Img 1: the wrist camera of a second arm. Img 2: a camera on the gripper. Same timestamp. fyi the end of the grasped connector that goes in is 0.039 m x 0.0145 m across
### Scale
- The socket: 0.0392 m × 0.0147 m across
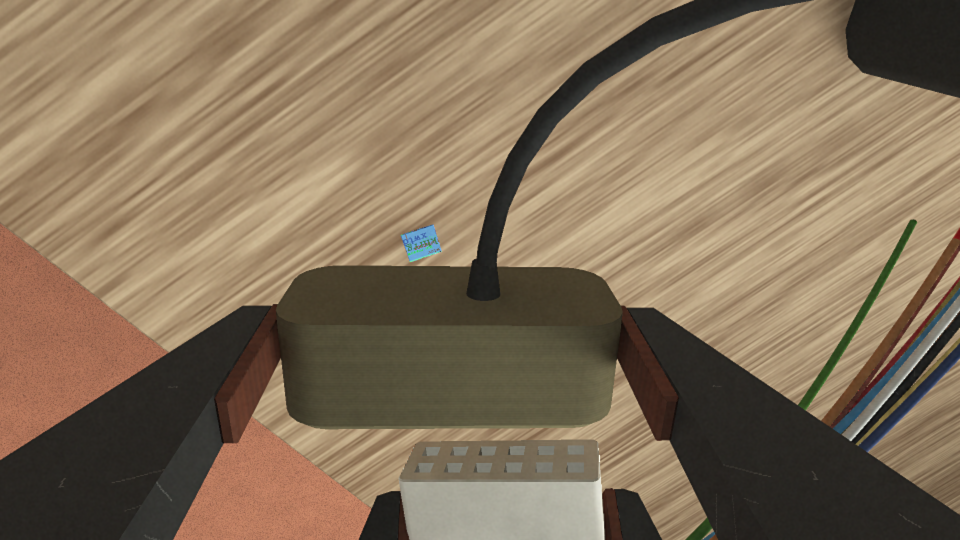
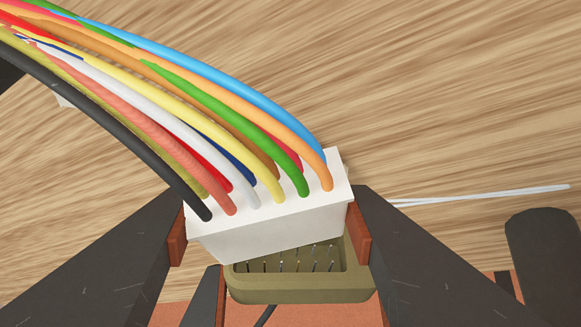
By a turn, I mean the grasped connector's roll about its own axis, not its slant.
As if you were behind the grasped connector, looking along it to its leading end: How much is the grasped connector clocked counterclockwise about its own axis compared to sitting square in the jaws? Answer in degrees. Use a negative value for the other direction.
12
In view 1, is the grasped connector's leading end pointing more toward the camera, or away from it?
Toward
